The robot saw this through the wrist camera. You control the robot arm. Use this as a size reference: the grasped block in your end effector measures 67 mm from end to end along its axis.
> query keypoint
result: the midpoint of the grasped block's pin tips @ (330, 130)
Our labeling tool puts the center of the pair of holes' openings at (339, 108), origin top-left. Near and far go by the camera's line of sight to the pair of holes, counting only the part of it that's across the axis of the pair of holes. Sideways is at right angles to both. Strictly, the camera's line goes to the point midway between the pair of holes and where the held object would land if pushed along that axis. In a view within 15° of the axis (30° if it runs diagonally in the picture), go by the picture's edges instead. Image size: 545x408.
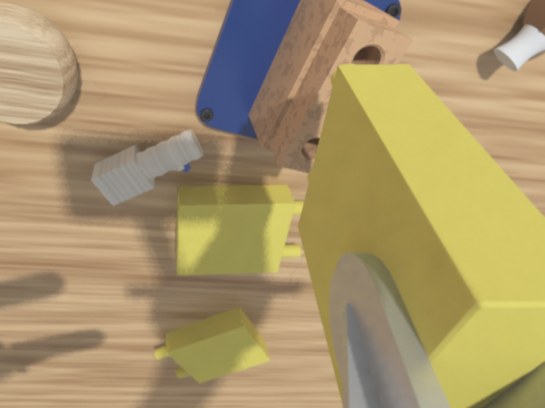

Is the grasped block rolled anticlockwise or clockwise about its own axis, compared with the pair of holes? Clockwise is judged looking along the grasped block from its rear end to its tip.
anticlockwise
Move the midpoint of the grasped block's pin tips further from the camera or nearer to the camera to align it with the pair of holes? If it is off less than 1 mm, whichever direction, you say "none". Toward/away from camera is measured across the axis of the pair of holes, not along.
further
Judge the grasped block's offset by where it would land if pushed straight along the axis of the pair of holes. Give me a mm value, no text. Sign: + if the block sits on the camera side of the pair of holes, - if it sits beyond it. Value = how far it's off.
8.4
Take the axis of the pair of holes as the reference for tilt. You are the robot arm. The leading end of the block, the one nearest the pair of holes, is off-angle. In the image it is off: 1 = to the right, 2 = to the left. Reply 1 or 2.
1
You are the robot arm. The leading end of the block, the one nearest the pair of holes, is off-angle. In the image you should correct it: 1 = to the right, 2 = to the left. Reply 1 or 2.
2
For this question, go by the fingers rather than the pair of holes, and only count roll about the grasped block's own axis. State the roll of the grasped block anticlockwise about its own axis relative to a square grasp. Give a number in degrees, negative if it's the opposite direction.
0
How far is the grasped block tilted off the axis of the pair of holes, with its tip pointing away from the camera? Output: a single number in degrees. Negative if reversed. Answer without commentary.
0
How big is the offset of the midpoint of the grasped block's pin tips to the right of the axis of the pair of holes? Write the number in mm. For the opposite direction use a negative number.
-5.1
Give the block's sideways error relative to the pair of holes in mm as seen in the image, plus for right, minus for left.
-5.1 mm
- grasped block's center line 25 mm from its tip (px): (359, 195)
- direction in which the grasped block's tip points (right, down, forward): [0.01, -0.68, 0.74]
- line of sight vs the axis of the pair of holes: 36°
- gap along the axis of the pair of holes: 17.4 mm
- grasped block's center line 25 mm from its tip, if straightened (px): (371, 187)
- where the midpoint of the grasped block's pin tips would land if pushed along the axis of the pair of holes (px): (310, 101)
